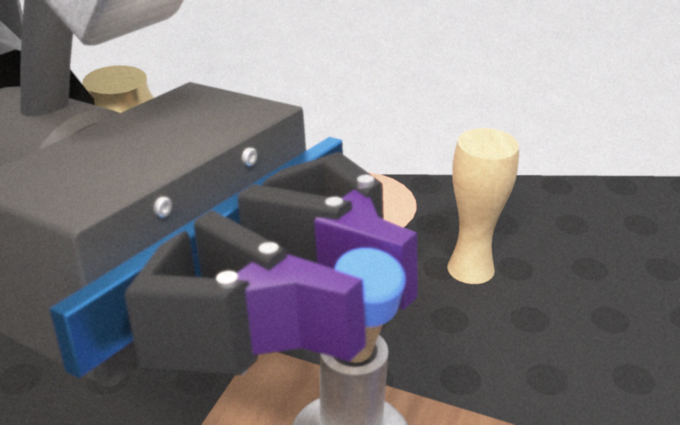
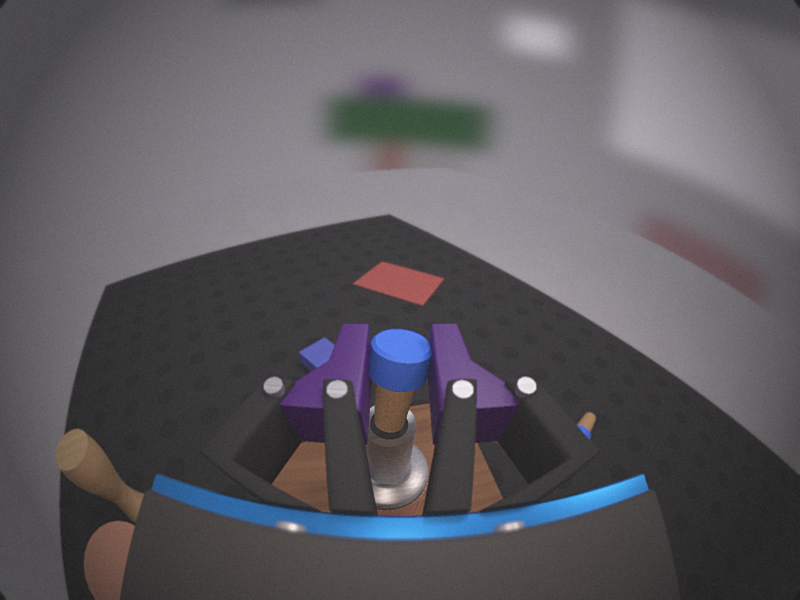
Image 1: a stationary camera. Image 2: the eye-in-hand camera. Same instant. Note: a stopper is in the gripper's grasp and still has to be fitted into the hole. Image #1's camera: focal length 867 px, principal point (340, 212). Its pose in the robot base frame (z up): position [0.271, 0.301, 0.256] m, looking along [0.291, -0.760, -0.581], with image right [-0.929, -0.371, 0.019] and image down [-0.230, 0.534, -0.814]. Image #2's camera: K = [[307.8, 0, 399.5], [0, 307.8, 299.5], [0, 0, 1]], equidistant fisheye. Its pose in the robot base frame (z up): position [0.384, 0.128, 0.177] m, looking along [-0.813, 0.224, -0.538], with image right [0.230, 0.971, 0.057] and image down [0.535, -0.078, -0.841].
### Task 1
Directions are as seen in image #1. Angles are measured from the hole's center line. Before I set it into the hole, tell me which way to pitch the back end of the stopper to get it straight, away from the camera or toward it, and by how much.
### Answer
Away from the camera by 10°
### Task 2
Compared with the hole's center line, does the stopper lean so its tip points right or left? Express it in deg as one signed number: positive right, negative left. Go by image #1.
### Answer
-6
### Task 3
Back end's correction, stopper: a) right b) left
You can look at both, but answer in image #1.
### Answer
b
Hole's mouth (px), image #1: (354, 349)
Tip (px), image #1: (354, 346)
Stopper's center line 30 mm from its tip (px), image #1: (370, 274)
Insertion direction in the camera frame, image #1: [-0.02, 0.81, 0.58]
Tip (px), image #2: (389, 421)
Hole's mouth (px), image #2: (389, 423)
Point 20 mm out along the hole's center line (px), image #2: (391, 384)
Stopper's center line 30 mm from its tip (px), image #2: (402, 344)
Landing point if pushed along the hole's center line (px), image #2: (389, 423)
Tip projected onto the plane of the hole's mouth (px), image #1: (354, 349)
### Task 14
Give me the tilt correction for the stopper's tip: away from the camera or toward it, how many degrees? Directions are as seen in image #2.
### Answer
Away from the camera, 10°
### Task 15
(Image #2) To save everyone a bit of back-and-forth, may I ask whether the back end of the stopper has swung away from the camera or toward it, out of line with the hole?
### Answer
Away
